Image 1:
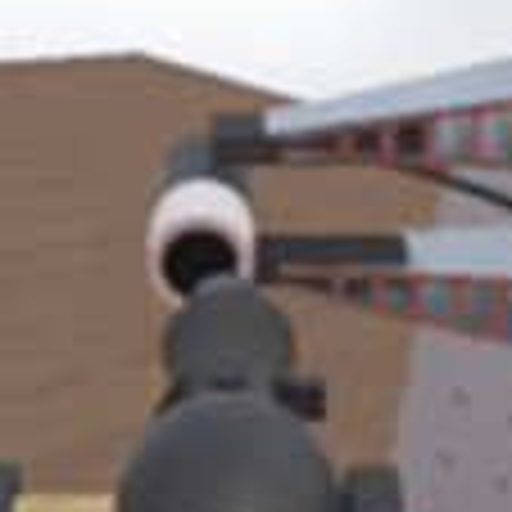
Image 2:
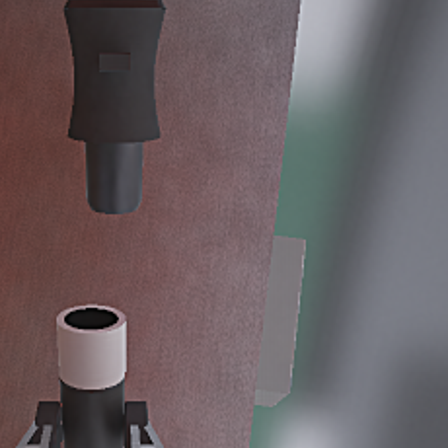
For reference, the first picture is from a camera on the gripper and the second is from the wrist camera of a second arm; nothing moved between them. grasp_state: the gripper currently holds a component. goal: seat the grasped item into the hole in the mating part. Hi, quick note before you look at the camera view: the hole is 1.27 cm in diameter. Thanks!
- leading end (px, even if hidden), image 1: (229, 307)
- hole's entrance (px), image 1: (200, 265)
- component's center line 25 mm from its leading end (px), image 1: (228, 394)
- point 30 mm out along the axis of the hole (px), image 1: (196, 353)
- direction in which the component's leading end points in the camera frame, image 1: [0.02, -0.57, 0.82]
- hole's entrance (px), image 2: (91, 318)
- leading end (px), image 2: (113, 208)
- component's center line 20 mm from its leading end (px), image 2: (114, 96)
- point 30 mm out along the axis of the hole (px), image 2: (88, 182)
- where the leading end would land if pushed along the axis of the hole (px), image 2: (113, 326)
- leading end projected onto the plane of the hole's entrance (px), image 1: (229, 233)

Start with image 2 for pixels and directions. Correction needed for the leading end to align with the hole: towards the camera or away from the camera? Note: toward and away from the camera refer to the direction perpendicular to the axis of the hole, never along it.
away

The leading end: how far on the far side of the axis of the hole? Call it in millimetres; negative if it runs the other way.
-4.6

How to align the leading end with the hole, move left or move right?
left

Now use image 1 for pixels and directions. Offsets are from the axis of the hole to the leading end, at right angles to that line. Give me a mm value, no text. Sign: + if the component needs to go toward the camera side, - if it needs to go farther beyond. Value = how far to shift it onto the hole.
-5.3

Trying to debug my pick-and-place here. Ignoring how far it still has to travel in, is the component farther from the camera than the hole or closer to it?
Closer
